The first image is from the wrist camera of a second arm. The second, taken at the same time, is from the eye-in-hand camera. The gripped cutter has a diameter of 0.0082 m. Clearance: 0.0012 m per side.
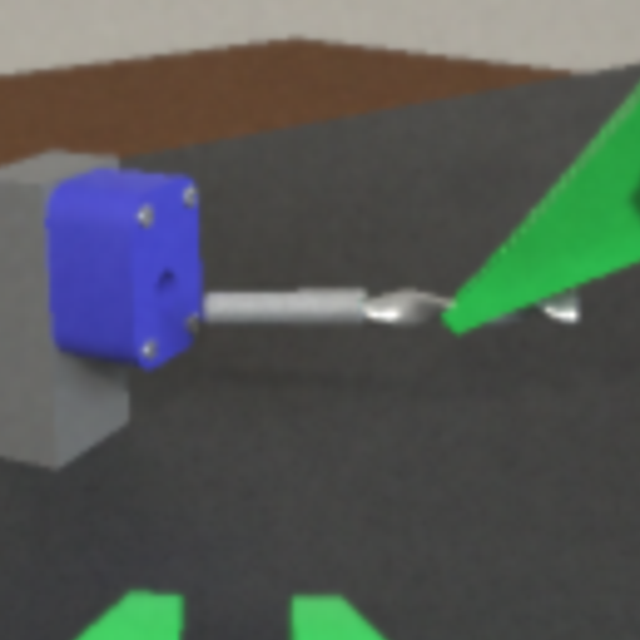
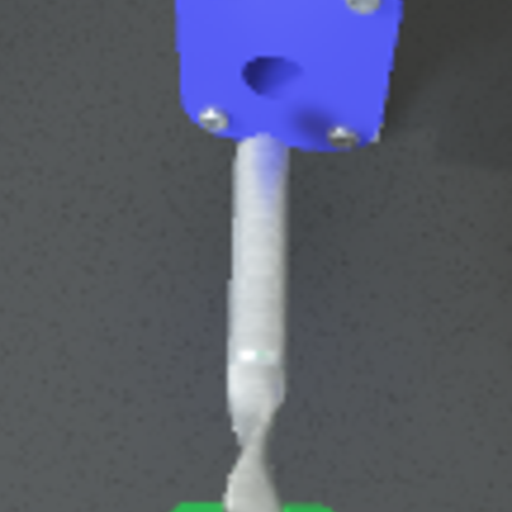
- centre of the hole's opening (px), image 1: [166, 291]
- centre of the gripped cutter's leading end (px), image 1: [207, 309]
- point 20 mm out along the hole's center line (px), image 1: [239, 302]
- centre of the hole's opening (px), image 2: [275, 78]
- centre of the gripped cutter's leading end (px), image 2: [262, 149]
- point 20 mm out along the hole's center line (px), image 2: [255, 184]
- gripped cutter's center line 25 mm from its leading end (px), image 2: [259, 284]
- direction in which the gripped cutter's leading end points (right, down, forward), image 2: [0.02, -0.83, 0.56]
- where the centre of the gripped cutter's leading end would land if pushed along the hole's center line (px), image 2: [274, 89]
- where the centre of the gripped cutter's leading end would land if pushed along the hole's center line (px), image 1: [166, 303]

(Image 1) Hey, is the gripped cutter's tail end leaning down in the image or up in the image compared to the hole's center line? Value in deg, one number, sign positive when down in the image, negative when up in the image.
-8.3

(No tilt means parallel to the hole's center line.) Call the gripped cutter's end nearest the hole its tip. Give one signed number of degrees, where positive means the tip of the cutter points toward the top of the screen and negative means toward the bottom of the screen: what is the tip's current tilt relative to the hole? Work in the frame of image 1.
-8.3

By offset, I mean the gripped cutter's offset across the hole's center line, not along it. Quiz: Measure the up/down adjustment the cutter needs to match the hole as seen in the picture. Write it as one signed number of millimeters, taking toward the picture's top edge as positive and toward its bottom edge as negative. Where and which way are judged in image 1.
+2.8 mm

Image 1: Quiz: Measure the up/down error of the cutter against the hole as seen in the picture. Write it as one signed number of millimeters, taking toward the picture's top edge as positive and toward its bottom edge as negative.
-2.8 mm

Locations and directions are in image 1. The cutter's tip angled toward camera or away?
toward

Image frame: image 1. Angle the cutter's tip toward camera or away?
away
